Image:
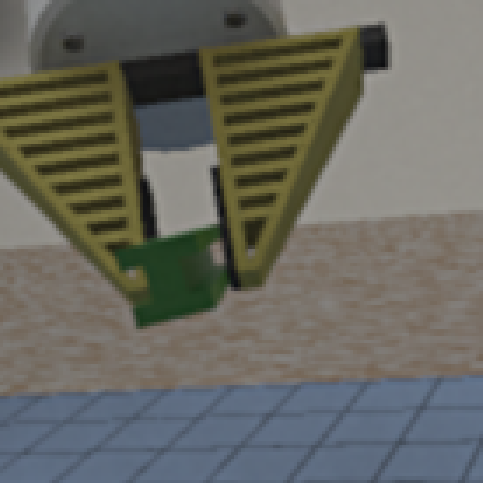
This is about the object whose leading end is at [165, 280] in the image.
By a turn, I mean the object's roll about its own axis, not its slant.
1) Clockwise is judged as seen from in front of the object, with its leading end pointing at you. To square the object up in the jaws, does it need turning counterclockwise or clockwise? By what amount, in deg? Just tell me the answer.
4° clockwise
